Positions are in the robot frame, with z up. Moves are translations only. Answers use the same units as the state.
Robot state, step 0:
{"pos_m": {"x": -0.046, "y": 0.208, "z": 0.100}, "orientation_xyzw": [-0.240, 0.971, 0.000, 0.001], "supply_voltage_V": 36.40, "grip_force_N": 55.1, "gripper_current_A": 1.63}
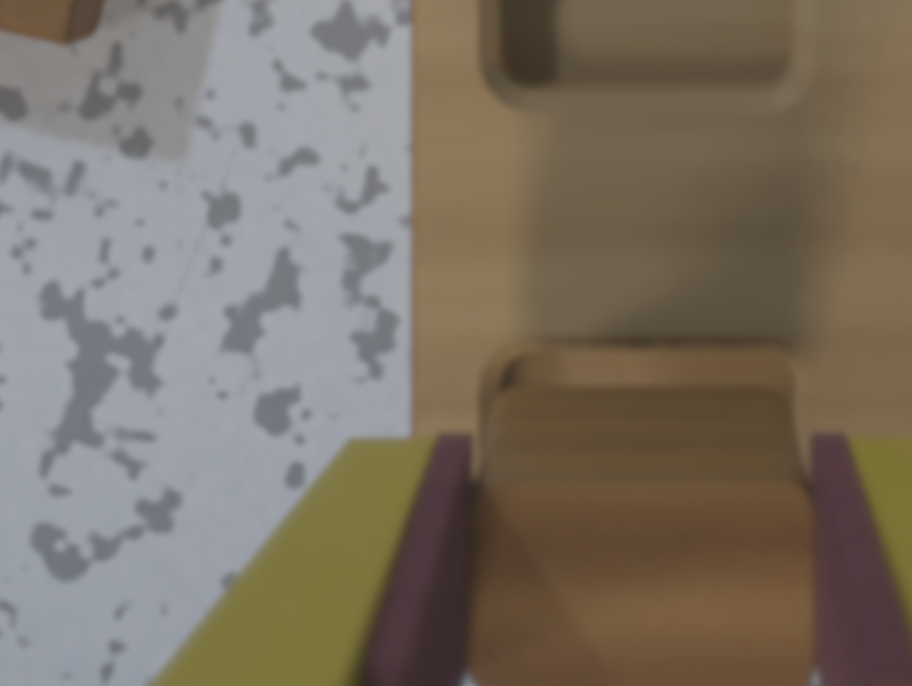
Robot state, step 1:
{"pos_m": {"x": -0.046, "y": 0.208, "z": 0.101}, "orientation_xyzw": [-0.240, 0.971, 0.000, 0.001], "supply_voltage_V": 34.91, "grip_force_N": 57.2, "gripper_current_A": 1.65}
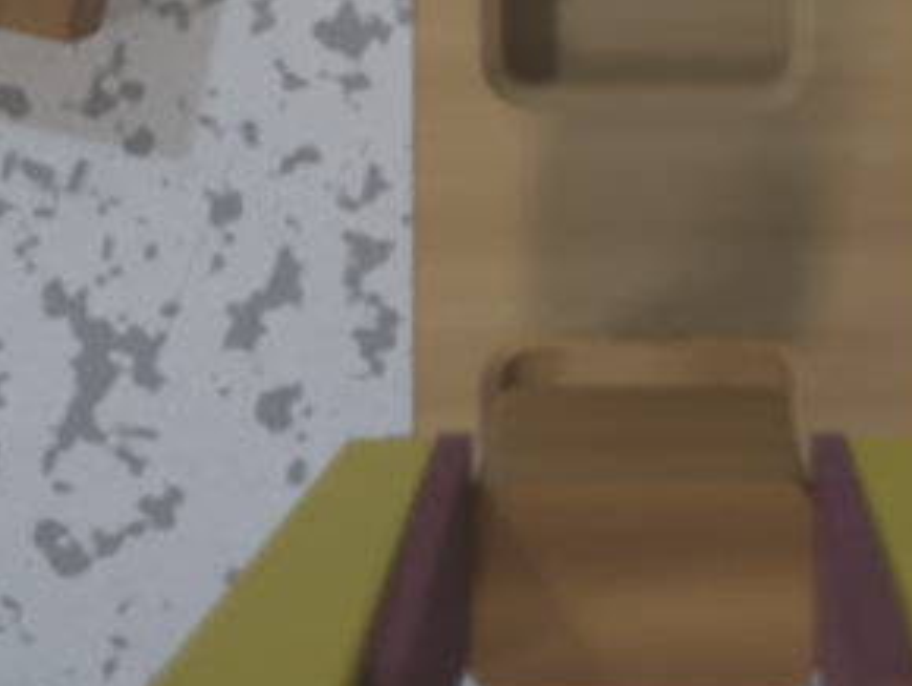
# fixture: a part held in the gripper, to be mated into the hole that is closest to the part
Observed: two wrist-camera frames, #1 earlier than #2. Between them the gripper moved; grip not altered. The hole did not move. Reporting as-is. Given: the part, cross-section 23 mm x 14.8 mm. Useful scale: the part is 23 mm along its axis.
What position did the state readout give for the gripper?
{"x": -0.046, "y": 0.208, "z": 0.101}
